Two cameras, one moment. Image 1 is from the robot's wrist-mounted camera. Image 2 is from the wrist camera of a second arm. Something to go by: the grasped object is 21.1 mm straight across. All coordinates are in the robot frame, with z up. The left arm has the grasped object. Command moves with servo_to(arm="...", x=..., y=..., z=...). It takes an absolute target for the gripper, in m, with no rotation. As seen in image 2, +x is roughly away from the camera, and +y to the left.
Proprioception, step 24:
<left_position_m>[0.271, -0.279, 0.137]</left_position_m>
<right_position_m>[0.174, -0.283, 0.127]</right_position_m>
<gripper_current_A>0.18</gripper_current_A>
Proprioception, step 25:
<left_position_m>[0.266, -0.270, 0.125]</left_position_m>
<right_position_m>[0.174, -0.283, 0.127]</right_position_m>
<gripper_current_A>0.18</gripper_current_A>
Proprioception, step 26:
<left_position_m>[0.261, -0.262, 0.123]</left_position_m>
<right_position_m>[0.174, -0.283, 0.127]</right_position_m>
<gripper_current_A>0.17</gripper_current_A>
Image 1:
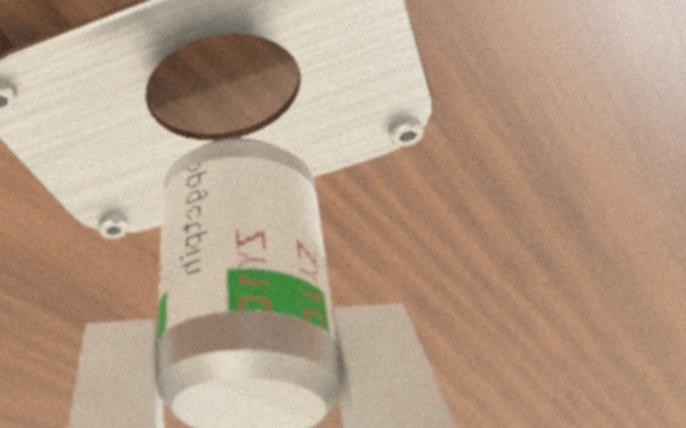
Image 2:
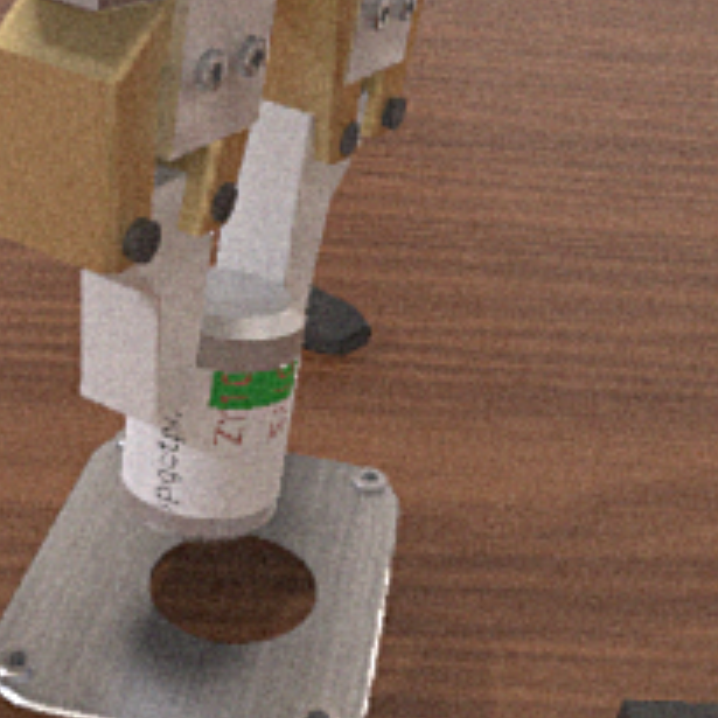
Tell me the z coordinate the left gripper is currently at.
0.123 m
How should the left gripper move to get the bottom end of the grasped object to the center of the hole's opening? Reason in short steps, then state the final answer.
Now at [0.261, -0.262, 0.123]
Move by [-0.003, -0.006, -0.011]
x: 0.261 - 0.003 = 0.258
y: -0.262 - 0.006 = -0.268
z: 0.123 - 0.011 = 0.112
=> servo_to(arm="left", x=0.258, y=-0.268, z=0.112)
